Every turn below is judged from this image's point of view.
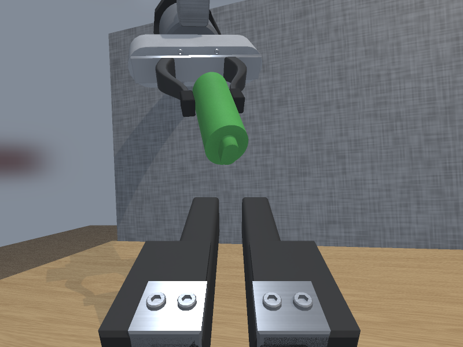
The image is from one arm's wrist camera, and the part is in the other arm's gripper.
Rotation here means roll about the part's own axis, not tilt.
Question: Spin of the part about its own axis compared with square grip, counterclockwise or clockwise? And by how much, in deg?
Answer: Clockwise, 6°
